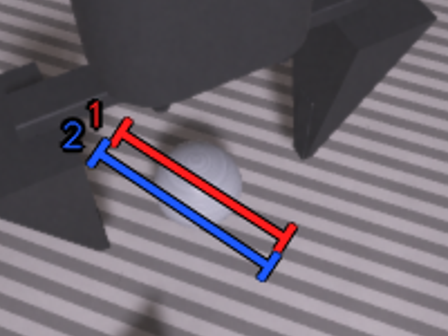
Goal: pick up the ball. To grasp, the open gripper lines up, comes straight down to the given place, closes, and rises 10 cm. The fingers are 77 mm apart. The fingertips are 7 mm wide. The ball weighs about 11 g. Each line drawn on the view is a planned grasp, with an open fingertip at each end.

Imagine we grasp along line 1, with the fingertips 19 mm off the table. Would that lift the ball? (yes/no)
yes
